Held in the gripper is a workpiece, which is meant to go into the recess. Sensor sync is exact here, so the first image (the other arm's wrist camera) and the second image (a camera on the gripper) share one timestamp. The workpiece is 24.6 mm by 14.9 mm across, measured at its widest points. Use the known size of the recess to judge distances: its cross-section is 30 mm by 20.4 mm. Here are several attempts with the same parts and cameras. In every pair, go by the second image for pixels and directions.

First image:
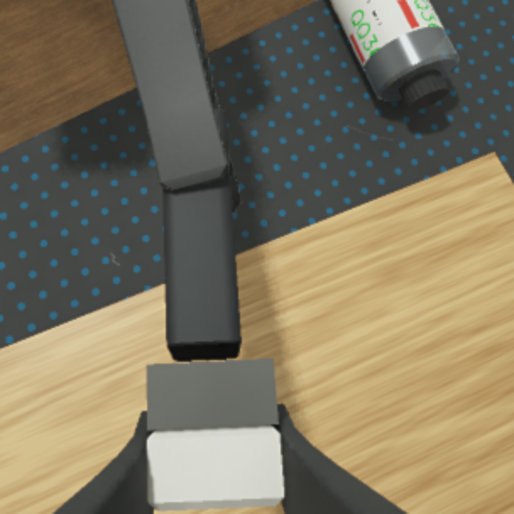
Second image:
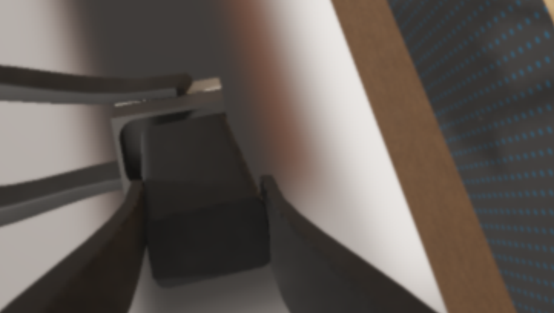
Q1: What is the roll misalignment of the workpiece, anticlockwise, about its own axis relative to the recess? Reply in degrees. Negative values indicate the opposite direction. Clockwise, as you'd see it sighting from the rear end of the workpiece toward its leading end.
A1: 0.6
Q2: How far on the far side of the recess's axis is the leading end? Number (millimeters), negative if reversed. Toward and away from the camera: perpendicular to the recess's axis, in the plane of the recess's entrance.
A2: -1.9
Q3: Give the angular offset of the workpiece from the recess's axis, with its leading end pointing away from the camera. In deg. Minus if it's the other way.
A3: 0.9
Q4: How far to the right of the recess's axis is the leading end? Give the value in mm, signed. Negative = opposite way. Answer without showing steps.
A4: 3.7
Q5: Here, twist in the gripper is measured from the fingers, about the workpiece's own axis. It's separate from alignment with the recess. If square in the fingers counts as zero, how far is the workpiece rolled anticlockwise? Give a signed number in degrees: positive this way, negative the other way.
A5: 7.6

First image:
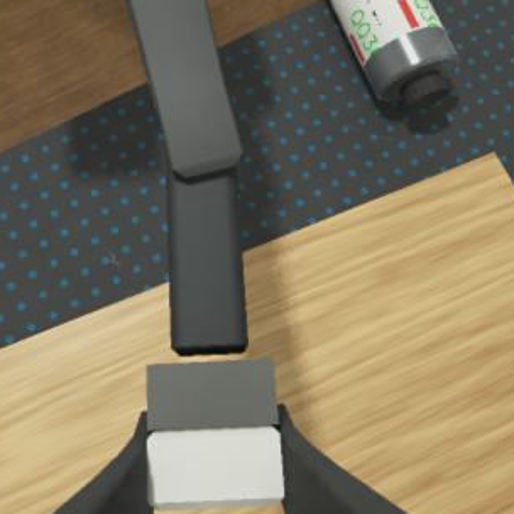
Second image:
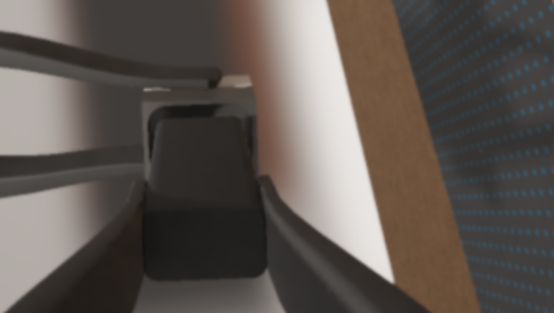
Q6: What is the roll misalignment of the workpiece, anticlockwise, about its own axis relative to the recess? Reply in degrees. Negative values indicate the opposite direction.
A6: 0.0
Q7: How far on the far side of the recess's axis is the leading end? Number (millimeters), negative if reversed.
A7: 0.0
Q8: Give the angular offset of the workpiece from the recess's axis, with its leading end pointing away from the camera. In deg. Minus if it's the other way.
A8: 0.0
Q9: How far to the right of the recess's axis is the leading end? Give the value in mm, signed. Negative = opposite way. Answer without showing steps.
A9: 0.0
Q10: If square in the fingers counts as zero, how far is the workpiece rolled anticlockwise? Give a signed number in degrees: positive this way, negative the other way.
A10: 0.0

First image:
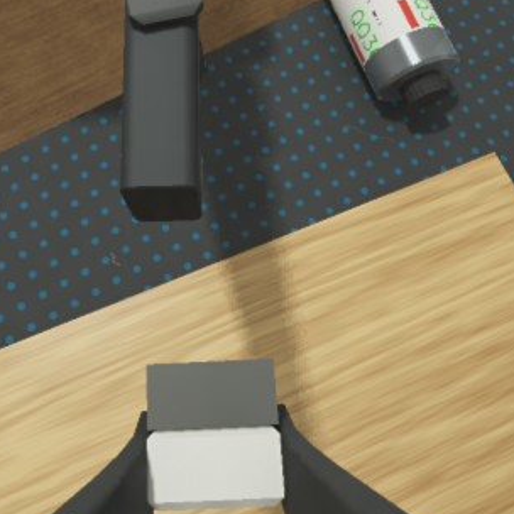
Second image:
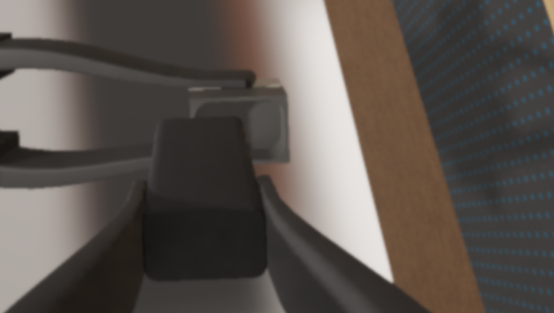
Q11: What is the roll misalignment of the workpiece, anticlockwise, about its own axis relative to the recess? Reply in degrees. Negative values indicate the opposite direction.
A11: 0.0
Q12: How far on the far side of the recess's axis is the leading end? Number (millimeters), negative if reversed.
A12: -9.0
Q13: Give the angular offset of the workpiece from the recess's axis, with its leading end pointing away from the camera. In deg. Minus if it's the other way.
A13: -1.8
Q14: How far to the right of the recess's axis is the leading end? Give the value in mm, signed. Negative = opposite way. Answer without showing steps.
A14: -12.4
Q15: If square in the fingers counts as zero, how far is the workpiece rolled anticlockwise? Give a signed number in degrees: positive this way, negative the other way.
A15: 0.0

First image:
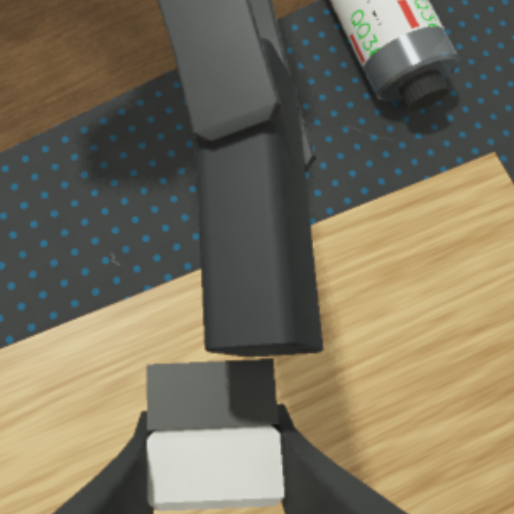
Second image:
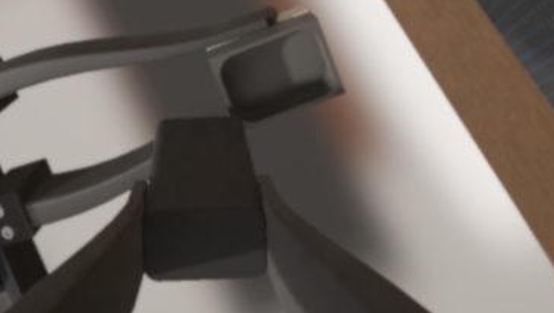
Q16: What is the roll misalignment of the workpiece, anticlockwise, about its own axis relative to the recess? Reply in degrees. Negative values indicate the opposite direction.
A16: -19.0
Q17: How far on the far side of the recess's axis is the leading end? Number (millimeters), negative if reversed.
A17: 13.6
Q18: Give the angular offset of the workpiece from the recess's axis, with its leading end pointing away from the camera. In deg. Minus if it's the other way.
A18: 0.0
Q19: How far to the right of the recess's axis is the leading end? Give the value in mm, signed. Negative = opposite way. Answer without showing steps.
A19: -25.2
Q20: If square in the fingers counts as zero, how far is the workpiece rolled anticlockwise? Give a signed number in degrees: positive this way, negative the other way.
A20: 0.0
